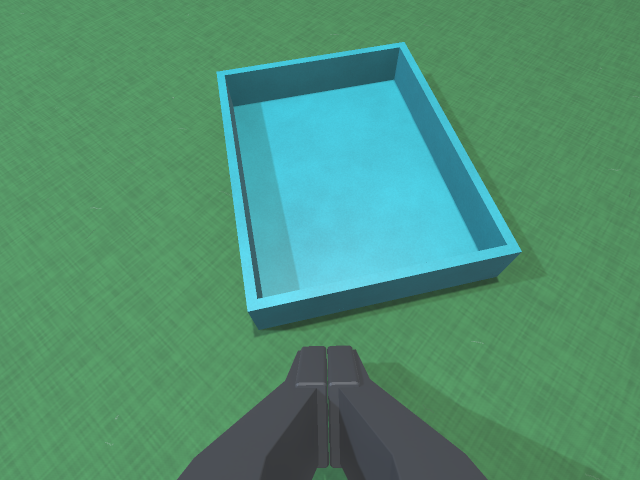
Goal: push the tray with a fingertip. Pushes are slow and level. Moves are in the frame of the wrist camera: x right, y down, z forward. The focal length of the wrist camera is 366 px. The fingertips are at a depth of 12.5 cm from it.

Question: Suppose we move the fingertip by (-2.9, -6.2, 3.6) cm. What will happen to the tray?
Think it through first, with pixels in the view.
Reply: The push goes from (327, 379) to (258, 207).
In the view, it goes mostly up.
The center of mass is at (342, 170). Projected to the push's height, it's at (343, 156).
The push's line passes left of the center of mass.
Pushing up, left of the center of mass, turns it clockwise.
Answer: It slides, and turns clockwise by about 25° (seen from above).
